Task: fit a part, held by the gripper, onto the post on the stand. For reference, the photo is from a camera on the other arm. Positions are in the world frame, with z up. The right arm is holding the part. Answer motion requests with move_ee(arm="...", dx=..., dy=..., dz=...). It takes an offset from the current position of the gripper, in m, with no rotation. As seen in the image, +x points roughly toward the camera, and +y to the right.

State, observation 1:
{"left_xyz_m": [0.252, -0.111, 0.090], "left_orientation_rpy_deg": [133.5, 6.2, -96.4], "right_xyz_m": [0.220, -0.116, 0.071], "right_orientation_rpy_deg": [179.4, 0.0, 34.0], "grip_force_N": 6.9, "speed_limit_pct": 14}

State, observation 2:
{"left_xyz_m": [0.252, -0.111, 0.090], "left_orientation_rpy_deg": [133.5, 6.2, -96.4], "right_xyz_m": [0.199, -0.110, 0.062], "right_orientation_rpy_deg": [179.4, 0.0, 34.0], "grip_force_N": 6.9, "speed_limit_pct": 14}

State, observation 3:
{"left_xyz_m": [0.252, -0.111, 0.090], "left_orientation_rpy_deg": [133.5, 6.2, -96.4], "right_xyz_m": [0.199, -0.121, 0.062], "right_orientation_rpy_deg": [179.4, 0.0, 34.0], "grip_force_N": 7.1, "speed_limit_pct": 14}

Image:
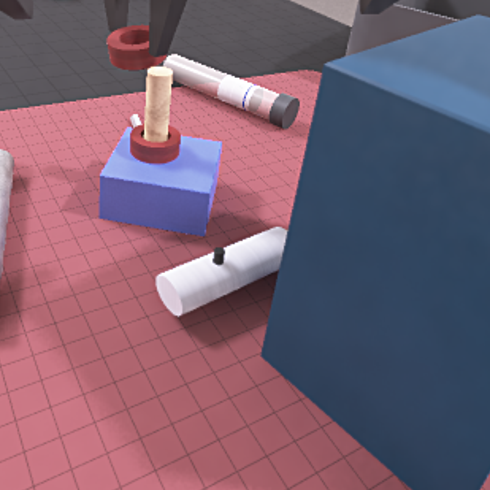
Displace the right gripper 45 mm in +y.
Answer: move_ee(arm="right", dx=0.000, dy=0.045, dz=0.000)
